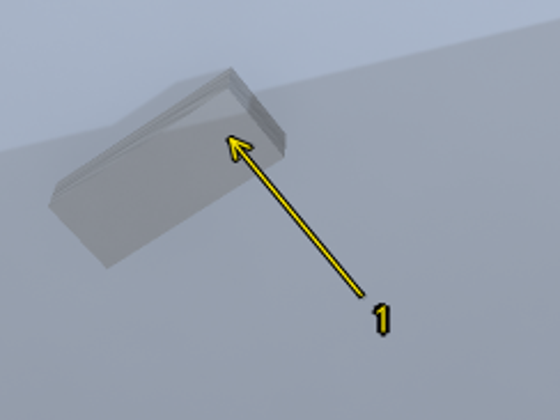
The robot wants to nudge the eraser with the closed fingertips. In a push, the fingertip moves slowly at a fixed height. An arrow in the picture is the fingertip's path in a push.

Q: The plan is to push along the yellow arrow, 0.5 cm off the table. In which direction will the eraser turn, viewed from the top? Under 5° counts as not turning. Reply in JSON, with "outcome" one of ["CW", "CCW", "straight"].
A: {"outcome": "CCW"}
